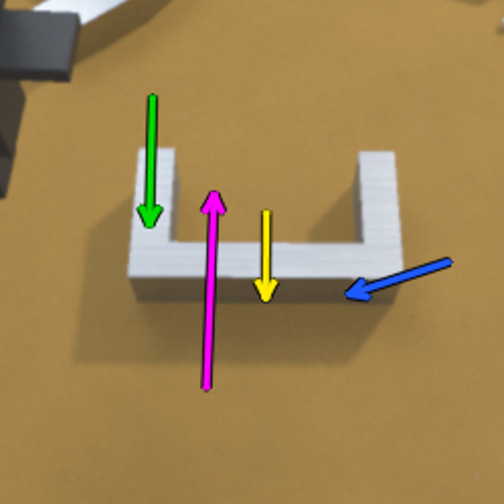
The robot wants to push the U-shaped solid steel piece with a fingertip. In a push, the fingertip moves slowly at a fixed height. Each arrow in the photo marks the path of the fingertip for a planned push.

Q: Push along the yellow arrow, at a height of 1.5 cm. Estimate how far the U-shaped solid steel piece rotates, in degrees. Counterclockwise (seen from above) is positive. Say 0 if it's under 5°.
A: 0
